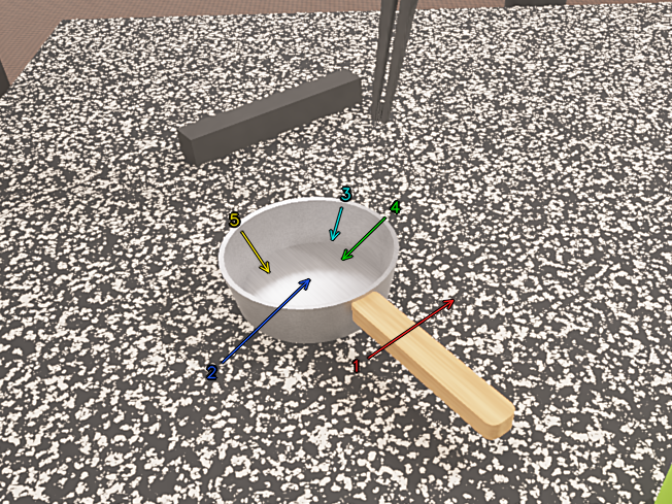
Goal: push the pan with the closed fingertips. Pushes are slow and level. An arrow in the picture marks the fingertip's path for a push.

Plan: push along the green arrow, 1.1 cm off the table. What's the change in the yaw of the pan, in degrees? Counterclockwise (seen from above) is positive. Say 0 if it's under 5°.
0
